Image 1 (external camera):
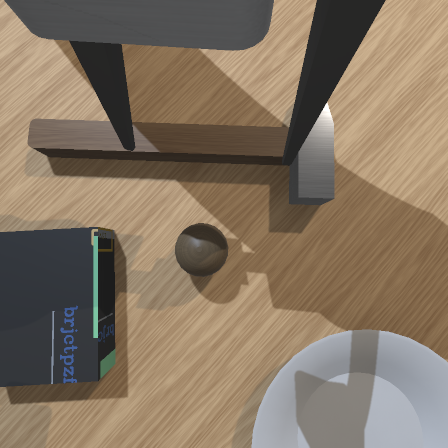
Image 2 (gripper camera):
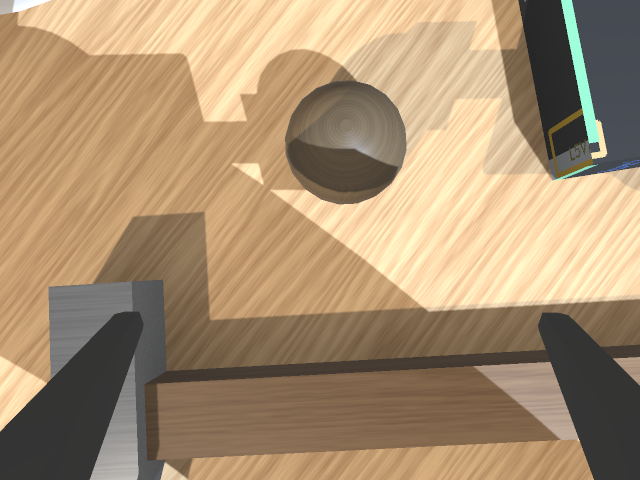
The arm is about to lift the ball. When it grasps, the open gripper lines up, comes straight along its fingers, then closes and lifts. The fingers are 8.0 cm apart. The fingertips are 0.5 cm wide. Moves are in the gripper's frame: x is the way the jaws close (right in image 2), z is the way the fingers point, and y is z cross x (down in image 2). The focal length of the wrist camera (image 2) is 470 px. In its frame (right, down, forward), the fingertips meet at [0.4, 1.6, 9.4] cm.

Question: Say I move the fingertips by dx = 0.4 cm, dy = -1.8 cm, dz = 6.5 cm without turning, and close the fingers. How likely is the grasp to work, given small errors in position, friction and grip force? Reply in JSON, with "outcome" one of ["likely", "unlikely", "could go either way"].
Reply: {"outcome": "unlikely"}

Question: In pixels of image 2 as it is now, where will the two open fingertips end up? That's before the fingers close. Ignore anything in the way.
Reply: [212, 113] and [489, 109]

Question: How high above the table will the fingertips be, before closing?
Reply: 3.4 cm
